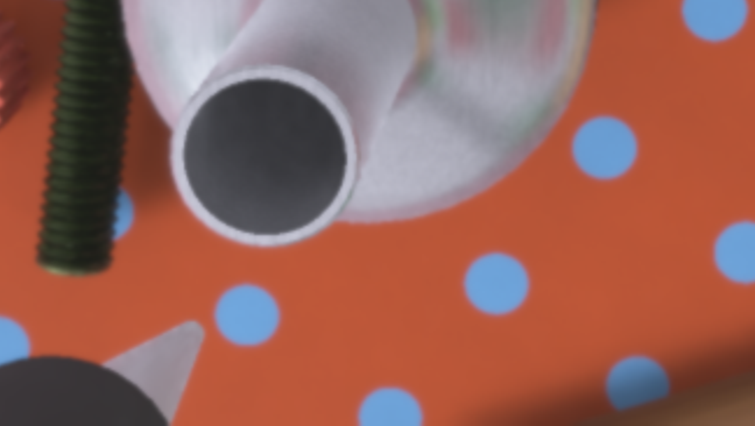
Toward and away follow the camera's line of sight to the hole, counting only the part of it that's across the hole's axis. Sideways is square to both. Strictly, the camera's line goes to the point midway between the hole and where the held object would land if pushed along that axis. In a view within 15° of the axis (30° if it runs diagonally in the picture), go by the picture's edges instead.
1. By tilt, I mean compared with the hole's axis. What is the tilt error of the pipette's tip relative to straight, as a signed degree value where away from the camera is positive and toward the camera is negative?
+10°
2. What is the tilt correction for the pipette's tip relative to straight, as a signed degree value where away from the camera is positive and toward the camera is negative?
-10°
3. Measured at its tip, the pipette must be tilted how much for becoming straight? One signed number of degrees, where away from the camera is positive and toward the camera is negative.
-10°
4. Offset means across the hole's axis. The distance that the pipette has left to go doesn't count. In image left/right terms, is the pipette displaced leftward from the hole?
No
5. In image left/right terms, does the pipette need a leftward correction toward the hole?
Yes
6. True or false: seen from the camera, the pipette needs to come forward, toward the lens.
True
